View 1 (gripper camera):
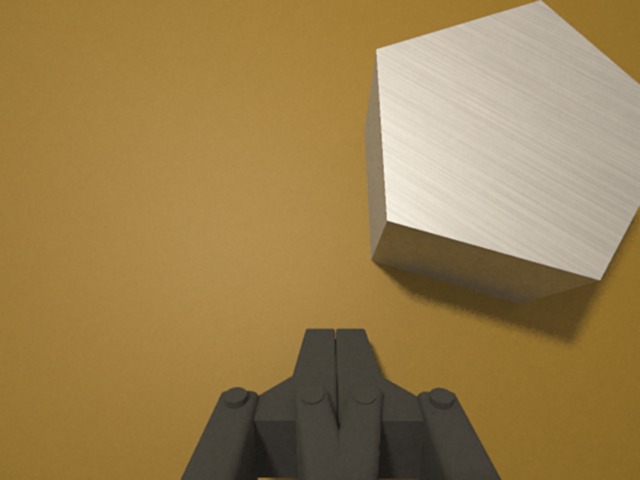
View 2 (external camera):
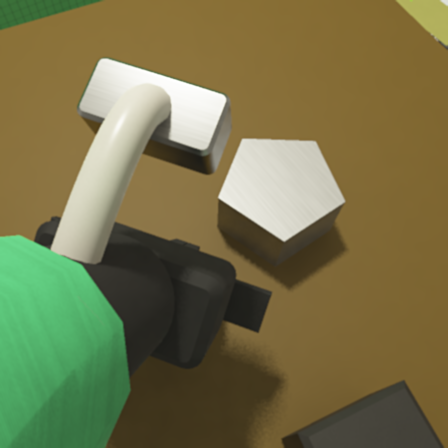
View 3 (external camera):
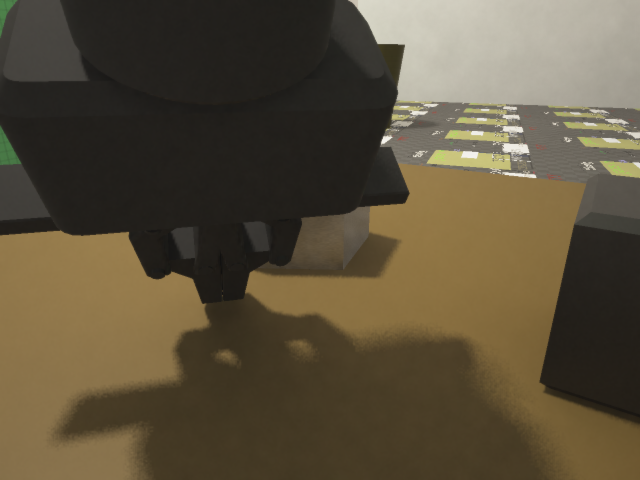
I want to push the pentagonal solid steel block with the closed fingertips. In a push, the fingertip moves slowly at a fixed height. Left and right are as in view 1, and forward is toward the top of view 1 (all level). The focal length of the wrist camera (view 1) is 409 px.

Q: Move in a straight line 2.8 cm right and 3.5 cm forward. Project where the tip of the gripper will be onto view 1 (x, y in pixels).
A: (428, 230)

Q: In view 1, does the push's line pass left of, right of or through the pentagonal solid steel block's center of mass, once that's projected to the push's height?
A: Through it

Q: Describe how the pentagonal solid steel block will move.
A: It slides along with almost no turn.

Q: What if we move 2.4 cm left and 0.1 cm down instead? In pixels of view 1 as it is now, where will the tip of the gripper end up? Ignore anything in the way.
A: (248, 351)

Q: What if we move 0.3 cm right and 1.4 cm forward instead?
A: (346, 299)

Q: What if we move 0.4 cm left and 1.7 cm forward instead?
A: (319, 289)
